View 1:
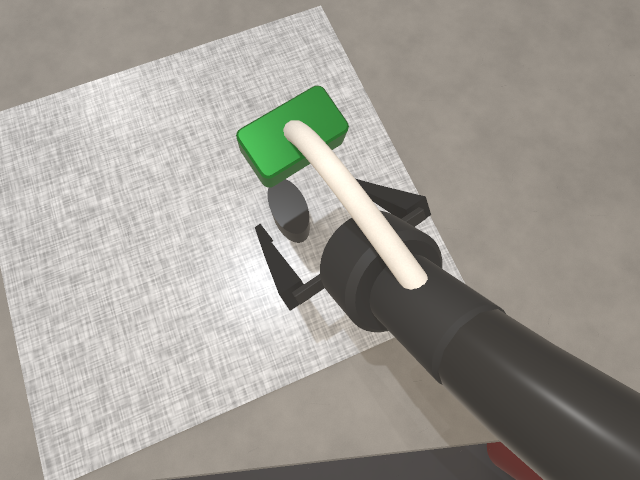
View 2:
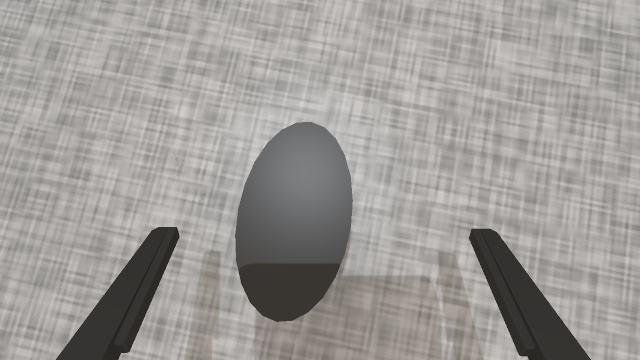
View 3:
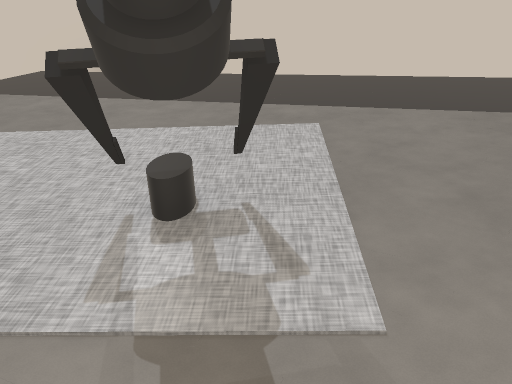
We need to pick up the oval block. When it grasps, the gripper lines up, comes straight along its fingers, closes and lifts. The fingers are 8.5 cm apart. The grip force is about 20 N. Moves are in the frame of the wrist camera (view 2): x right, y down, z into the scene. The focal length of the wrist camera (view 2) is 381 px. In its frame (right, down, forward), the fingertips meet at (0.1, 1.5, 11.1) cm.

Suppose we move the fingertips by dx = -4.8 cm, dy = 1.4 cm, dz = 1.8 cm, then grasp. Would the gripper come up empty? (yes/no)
yes
